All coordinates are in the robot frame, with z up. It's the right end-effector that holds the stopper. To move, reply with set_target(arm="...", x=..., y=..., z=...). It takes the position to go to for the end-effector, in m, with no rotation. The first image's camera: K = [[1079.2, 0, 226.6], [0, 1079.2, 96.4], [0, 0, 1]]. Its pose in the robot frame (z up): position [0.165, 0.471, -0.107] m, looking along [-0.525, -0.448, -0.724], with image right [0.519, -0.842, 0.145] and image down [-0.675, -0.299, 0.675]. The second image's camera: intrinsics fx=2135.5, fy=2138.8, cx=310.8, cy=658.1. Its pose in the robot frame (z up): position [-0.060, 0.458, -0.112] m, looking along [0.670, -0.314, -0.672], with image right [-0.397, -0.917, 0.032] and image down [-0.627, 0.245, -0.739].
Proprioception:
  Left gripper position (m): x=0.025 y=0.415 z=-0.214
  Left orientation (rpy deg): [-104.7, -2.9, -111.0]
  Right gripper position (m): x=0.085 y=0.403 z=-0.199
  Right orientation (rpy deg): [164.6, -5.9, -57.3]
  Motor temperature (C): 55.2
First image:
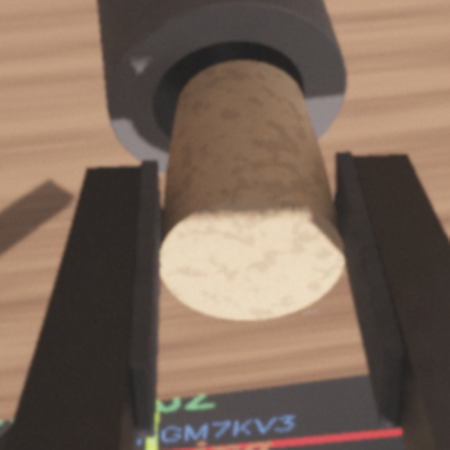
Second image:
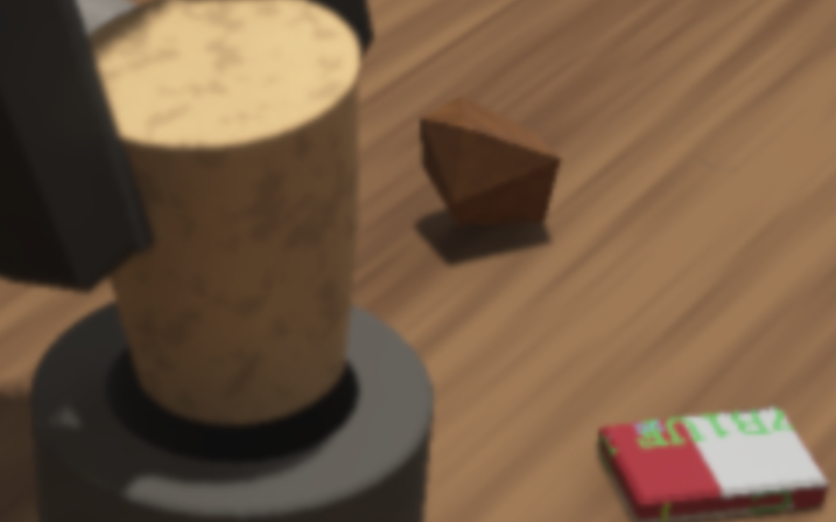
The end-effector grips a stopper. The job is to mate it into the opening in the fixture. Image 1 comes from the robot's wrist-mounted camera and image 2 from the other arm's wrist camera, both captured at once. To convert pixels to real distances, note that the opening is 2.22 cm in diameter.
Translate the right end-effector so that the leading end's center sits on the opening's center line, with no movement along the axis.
set_target(arm="right", x=0.084, y=0.404, z=-0.199)

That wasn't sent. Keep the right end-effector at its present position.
set_target(arm="right", x=0.085, y=0.403, z=-0.199)
